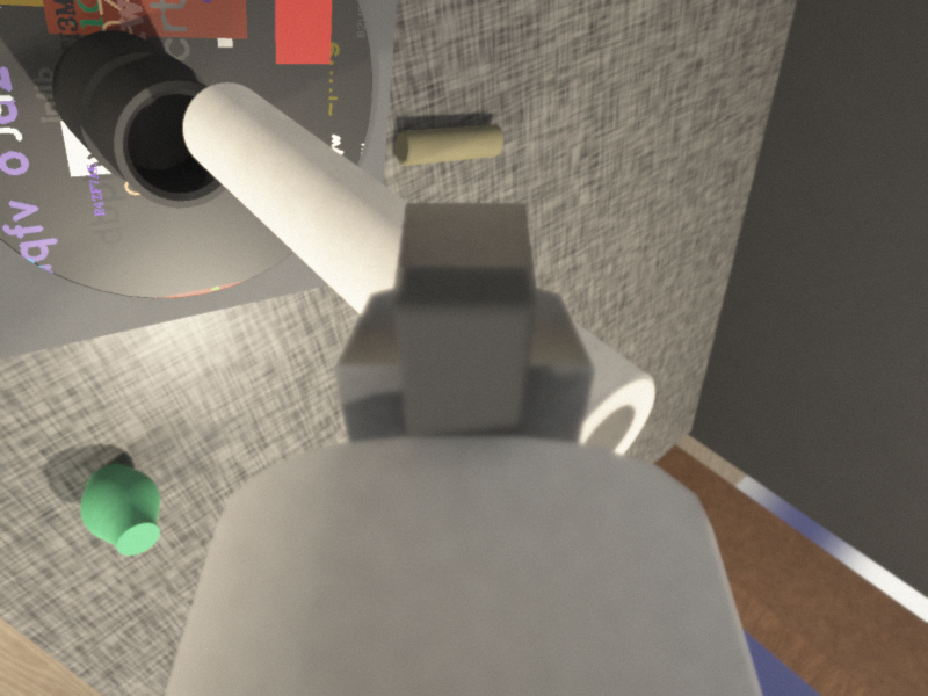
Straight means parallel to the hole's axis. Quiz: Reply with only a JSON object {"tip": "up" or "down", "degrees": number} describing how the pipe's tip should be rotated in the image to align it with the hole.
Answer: {"tip": "down", "degrees": 4}
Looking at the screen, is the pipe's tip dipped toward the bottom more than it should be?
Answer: No
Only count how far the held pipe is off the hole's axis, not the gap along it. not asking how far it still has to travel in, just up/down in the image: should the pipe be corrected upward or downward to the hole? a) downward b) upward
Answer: a
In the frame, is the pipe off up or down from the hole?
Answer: up
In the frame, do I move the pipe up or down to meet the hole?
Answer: down
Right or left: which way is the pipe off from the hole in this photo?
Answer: It's off to the right.
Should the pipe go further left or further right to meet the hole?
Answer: left
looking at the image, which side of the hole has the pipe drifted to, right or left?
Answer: right
